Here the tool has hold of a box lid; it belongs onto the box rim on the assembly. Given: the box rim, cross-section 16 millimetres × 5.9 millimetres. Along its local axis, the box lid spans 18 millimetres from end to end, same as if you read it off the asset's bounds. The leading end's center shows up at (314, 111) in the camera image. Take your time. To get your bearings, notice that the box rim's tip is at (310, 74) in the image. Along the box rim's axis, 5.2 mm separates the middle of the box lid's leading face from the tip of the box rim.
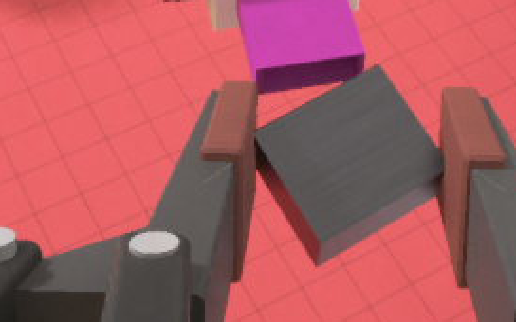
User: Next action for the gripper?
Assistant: Tilt the box lid's back end 17° to the left and 17° toward the viewer, pivoting on its leading end. Turn it 4° clockwise, as seen from its back end. Shift the box lid 0.9 mm to the right and 1.9 mm toward the viewer. Then guide it straight on.
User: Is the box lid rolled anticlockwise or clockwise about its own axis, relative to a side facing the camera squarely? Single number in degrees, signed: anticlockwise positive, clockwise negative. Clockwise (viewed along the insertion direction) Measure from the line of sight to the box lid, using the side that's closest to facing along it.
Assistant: -16
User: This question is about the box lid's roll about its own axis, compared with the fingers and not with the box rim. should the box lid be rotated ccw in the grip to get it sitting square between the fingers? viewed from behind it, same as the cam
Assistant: yes
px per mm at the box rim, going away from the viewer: 4.3
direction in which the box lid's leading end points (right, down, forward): [-0.53, -0.74, 0.41]
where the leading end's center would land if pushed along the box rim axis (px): (306, 83)
